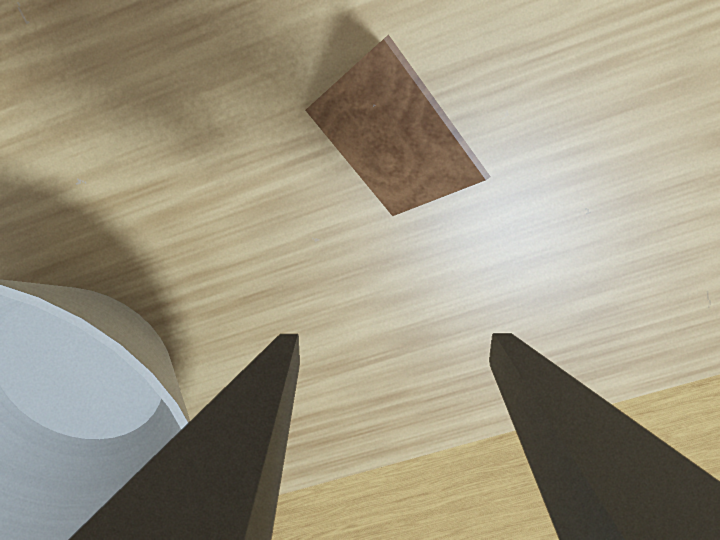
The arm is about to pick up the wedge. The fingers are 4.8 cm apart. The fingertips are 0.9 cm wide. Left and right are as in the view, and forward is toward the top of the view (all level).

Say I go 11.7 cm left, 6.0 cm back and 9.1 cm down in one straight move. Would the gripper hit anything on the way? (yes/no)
yes
